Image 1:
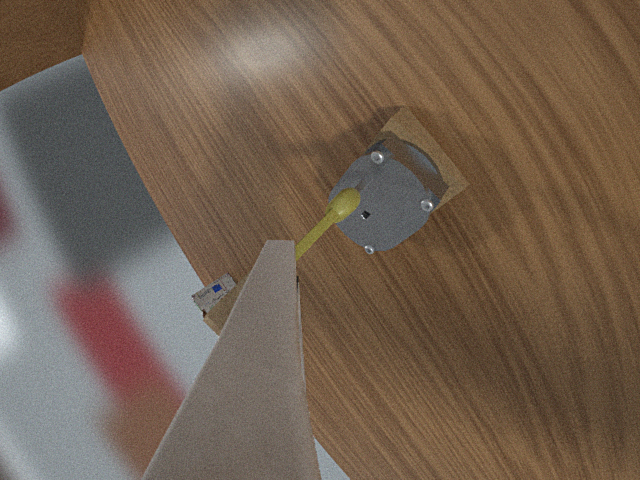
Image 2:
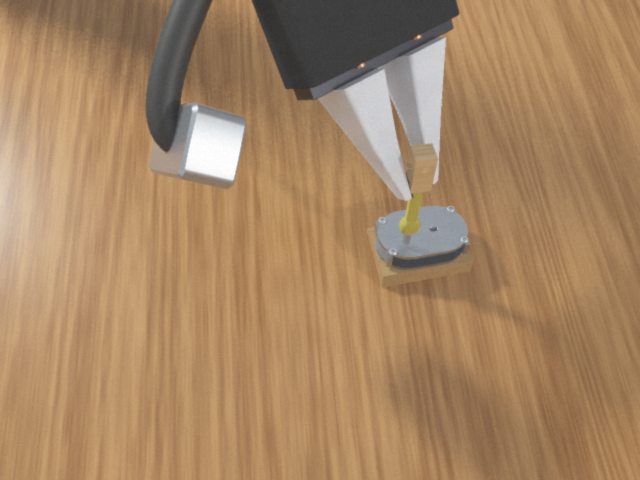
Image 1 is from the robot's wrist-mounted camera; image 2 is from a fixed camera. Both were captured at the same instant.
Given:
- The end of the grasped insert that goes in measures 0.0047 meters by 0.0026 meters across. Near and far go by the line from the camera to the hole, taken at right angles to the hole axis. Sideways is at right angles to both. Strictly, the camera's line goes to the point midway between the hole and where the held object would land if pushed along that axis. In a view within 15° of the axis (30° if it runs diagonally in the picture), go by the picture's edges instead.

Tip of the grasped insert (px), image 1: (369, 177)
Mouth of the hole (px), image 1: (365, 214)
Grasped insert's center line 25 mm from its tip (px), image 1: (328, 219)
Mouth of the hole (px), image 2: (433, 229)
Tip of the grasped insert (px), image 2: (406, 243)
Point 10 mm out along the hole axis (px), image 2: (436, 218)
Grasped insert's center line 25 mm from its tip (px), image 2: (411, 216)
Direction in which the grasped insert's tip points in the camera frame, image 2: [-0.01, 0.60, 0.80]
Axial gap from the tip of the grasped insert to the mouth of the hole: 2.2 mm
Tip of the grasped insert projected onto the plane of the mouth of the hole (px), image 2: (405, 246)
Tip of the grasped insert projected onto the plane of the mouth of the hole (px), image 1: (372, 174)

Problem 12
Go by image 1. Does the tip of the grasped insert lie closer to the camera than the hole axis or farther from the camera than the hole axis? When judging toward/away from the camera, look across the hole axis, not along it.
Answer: Closer

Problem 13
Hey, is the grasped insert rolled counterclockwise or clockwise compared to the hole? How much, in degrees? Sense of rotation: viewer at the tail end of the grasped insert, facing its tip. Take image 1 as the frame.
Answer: Unclear from this view: somewhere between 16° clockwise and 15° counterclockwise. A closer look or another angle would help.

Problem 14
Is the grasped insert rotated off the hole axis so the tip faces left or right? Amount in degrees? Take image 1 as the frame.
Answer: 0°

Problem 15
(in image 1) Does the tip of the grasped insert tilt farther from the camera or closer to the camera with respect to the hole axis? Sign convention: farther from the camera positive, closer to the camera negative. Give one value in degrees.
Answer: 0
